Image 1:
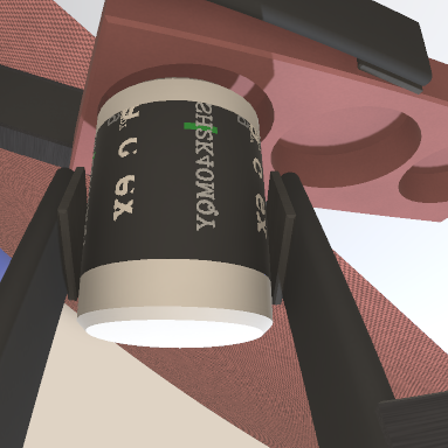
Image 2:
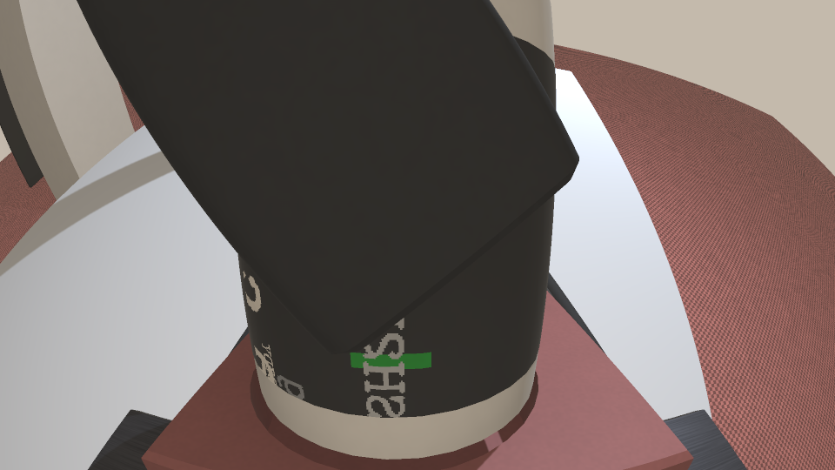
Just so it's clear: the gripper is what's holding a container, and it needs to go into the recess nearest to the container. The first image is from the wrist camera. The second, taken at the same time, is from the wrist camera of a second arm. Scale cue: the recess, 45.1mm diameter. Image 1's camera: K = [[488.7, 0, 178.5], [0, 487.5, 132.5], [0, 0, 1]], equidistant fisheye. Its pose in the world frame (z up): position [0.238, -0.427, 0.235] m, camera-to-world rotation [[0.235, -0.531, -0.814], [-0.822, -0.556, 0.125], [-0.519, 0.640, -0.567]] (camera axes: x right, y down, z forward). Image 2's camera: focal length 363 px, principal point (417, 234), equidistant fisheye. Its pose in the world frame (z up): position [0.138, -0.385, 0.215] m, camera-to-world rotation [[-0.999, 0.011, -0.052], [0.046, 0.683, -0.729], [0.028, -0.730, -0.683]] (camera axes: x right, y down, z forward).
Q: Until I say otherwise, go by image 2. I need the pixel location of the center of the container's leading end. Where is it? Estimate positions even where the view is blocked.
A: (396, 372)
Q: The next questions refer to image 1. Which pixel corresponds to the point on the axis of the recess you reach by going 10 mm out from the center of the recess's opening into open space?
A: (185, 156)
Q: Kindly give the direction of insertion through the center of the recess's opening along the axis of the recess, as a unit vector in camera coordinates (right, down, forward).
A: [0.02, -0.84, 0.55]
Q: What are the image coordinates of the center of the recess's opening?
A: (185, 122)
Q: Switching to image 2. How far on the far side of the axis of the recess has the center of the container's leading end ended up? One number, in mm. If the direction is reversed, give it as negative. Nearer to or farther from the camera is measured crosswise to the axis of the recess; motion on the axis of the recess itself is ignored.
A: -2
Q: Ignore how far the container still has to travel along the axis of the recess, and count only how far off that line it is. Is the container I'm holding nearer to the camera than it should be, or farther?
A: It's nearer than it should be.
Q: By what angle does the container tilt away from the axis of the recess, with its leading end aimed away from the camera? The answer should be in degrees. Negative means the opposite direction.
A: 0
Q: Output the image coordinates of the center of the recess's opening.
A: (393, 367)
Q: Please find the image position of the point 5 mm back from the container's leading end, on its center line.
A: (395, 344)
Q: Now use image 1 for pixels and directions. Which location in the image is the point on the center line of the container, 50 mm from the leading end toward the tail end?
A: (174, 321)
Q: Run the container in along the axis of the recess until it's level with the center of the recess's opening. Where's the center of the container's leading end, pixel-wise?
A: (177, 122)
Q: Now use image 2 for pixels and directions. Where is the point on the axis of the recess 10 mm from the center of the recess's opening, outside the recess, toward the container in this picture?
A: (391, 310)
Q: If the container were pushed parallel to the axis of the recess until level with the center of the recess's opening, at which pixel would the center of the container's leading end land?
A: (396, 373)
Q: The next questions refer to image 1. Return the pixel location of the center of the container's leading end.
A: (177, 123)
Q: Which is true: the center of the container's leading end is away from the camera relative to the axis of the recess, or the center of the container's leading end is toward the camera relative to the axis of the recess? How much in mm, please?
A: 0 mm
